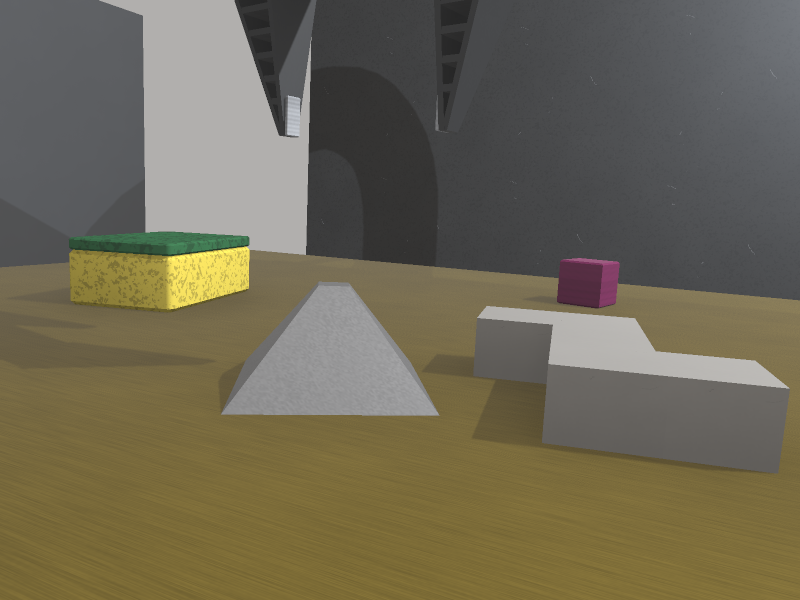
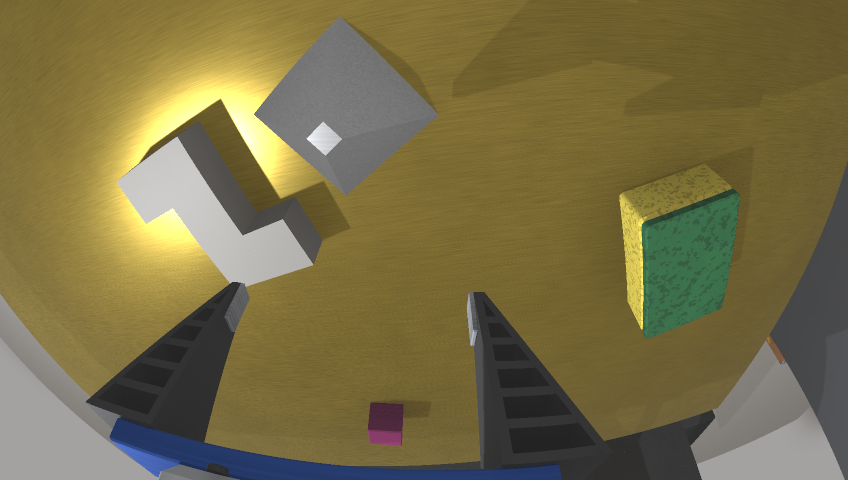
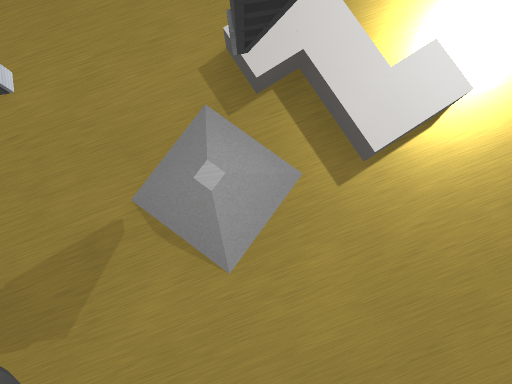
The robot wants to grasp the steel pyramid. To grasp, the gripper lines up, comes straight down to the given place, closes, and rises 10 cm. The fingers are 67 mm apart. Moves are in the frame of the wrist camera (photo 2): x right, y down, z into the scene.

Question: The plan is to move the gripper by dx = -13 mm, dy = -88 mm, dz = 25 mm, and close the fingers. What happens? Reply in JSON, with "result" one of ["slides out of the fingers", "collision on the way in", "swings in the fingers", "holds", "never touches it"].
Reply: {"result": "slides out of the fingers"}

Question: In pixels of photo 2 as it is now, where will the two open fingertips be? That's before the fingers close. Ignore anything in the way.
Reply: (257, 62) and (422, 55)

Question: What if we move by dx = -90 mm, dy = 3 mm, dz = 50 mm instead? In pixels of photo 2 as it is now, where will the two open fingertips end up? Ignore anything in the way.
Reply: (141, 275) and (251, 284)

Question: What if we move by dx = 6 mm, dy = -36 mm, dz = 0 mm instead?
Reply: (266, 171) and (488, 174)
